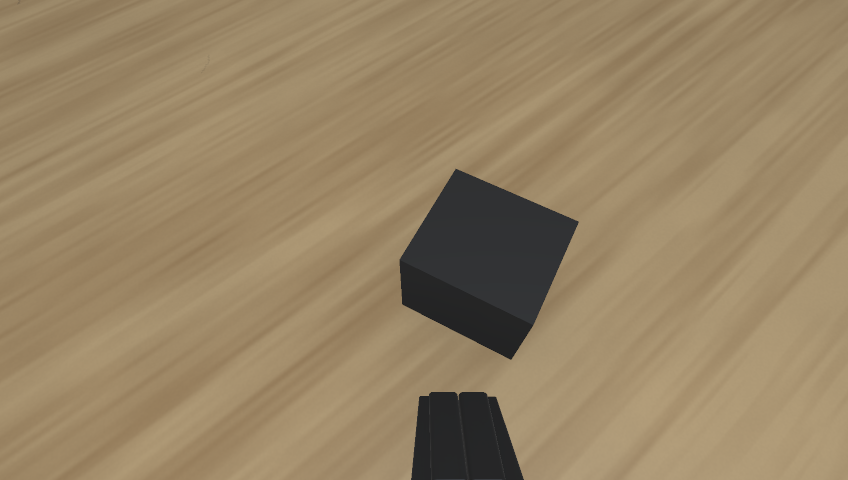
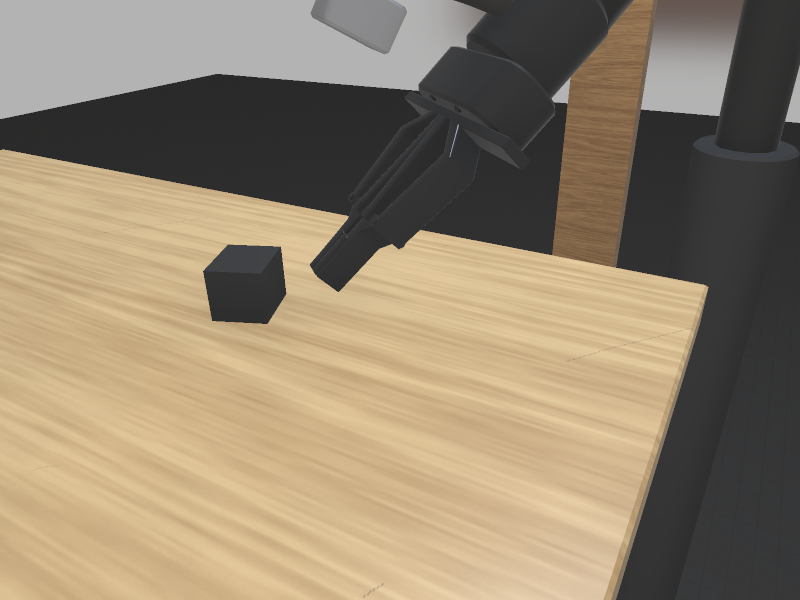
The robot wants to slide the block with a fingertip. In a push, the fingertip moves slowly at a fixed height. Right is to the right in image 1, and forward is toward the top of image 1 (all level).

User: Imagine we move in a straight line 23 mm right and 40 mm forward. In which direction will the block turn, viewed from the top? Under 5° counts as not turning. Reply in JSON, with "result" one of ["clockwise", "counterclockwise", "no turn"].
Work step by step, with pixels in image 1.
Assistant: The push goes from (456, 425) to (531, 279).
In image 1, it goes mostly up.
The center of mass is at (484, 266).
The push's line passes right of the center of mass.
Pushing up, right of the center of mass, turns it counterclockwise.
Answer: {"result": "counterclockwise"}

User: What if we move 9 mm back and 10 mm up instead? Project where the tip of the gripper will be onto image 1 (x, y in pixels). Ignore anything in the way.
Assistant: (461, 461)

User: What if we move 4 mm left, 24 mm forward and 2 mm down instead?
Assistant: (438, 335)

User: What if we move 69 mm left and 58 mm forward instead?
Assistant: (223, 221)

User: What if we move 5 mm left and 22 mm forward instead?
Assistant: (435, 337)

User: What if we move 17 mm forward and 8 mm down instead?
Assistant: (452, 363)
